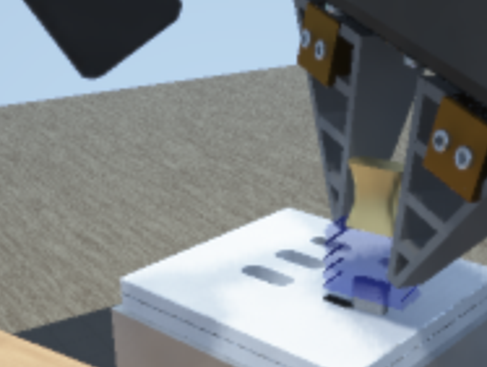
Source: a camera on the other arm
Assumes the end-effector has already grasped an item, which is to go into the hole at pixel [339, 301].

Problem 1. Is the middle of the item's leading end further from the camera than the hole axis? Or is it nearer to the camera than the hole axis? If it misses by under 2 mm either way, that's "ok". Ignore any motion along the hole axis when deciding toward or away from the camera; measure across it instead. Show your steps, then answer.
Tip at (369, 308), hole at (339, 301)
Gap along the axis ≈ 0.7 mm
Pushed straight in, it lands at (369, 310)
Its miss has a component of 7.6 px nearer to the camera
Scale that way ≈ 1.6 px/mm
Offset = 7.6 / 1.6 = 4.7 mm
Answer: Nearer
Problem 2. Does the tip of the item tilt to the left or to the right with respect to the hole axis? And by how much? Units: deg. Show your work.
Tip at (369, 308)
30 mm back along its center line: (376, 208)
If it were straight, that would be at (376, 208)
The difference has a component of 0.0 px to the left
At about 3.81 px/mm, that's 0.0 / 3.81 = 0.0 mm
Its tail end leans asin(0.0 / 30) = 0° that way
Answer: 0°
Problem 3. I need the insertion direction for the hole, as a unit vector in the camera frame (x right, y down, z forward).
[0.01, 0.90, 0.45]
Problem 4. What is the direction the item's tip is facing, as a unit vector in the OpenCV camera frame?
[0.01, 0.90, 0.45]
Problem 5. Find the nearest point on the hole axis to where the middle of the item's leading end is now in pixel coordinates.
(339, 299)
